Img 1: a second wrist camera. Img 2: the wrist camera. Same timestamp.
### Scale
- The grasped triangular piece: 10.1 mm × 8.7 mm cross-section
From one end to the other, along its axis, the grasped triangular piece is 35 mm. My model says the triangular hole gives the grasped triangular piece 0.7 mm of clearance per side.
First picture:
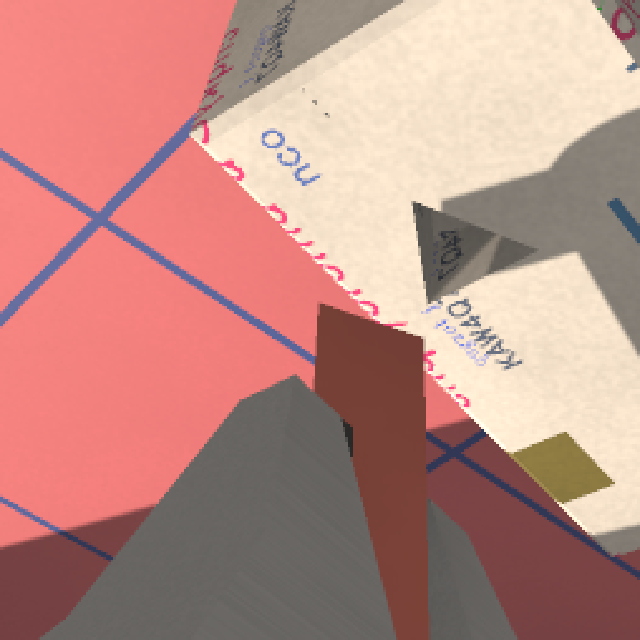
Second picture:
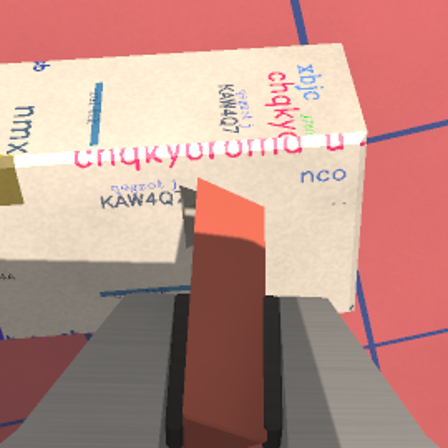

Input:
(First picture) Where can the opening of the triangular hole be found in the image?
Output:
[459, 253]

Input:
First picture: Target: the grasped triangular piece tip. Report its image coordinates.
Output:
[358, 339]

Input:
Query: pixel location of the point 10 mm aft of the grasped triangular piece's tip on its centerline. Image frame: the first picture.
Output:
[355, 425]

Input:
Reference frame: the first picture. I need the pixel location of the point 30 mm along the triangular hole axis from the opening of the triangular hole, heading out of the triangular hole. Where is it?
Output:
[432, 515]

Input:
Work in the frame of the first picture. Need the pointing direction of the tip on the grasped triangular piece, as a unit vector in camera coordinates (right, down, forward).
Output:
[-0.01, -0.71, 0.70]

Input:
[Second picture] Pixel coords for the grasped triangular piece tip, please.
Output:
[220, 204]

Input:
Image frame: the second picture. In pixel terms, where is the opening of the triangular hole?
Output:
[207, 216]

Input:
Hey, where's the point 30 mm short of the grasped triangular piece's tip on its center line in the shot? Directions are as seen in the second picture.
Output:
[212, 401]

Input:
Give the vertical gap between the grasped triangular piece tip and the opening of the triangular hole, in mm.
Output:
7.9 mm

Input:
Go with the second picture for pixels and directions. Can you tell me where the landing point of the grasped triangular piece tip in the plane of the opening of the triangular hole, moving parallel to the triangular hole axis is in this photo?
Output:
[217, 166]

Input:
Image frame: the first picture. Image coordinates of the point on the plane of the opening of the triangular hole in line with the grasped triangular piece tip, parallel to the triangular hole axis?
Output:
[368, 279]

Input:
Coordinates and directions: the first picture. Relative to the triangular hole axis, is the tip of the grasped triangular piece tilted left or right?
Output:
Left

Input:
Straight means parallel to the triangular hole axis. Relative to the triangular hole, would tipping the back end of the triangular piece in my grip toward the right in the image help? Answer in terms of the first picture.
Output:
No

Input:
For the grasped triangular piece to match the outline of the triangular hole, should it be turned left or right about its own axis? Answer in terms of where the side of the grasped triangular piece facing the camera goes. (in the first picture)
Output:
Left

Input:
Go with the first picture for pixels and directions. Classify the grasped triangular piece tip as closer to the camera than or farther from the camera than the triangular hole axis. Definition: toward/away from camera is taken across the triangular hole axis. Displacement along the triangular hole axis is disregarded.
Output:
Farther

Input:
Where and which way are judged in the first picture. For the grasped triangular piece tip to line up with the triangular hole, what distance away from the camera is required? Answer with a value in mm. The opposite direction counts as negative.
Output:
-4.7
